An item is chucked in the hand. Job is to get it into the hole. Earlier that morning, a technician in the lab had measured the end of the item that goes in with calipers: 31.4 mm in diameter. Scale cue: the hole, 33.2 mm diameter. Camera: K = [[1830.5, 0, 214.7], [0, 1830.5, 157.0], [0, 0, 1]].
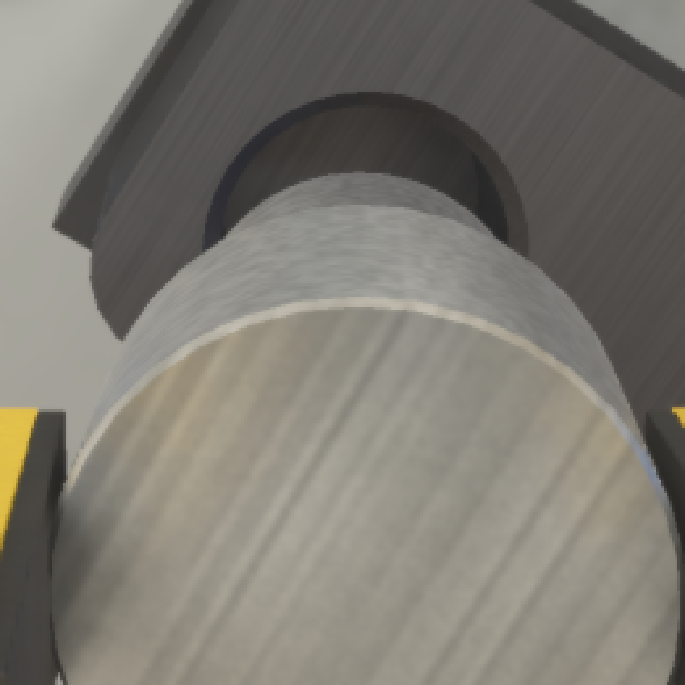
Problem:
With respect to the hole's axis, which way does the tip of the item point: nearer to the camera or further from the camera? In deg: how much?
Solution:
further, 1°

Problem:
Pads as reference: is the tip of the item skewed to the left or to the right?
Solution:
right

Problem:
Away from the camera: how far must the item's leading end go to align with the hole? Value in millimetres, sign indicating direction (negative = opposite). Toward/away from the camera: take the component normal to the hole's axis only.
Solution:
+3.2

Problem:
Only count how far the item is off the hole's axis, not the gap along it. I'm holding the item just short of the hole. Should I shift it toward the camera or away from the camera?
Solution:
I should shift it away from the camera.

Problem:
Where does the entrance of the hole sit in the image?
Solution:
[365, 252]

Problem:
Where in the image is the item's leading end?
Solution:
[359, 335]

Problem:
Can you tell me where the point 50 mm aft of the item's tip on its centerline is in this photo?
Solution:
[361, 565]

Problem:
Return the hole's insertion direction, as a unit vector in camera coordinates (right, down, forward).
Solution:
[0.00, -0.22, 0.98]

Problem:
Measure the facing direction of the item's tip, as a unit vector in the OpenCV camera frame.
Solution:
[0.08, -0.21, 0.97]

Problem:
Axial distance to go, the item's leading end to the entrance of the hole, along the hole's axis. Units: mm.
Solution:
37.7 mm

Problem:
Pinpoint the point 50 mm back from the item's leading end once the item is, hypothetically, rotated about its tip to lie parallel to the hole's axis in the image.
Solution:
[417, 568]

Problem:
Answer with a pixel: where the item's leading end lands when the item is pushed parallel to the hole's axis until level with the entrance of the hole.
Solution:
[334, 232]
